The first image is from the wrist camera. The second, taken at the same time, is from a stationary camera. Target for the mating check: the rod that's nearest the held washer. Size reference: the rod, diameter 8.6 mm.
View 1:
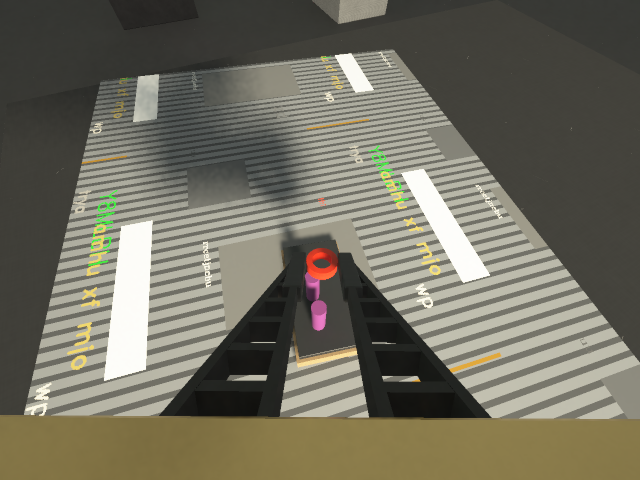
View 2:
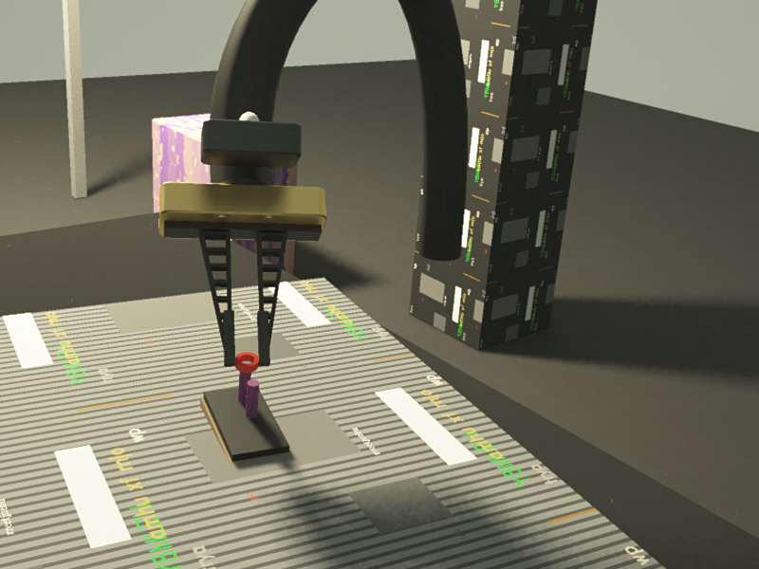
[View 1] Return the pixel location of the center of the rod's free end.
(312, 276)
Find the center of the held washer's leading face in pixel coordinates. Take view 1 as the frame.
(321, 266)
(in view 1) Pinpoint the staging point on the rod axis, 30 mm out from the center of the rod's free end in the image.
(311, 248)
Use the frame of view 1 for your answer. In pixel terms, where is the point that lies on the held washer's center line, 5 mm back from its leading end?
(322, 261)
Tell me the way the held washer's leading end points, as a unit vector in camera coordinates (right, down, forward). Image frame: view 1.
[-0.03, 0.65, 0.76]
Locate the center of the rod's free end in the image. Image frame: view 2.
(253, 382)
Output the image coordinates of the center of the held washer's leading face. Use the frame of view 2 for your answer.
(246, 365)
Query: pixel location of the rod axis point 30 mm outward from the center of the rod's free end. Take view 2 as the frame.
(255, 346)
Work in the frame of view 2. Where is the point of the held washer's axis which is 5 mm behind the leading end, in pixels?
(246, 360)
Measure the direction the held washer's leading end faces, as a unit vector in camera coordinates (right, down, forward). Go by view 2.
[-0.11, 0.83, 0.54]
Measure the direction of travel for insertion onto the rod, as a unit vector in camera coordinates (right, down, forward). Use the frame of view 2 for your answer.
[-0.11, 0.89, 0.45]
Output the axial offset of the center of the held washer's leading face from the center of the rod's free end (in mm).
14
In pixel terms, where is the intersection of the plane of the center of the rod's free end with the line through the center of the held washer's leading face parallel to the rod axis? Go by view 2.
(245, 382)
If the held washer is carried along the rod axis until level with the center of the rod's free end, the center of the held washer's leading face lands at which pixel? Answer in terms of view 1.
(321, 278)
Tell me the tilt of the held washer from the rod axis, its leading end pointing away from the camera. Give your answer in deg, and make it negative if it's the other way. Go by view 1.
-6
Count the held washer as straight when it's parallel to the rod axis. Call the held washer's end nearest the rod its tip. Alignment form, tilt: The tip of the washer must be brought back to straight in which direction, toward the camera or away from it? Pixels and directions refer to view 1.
The tip must be brought back 6° away from the camera.
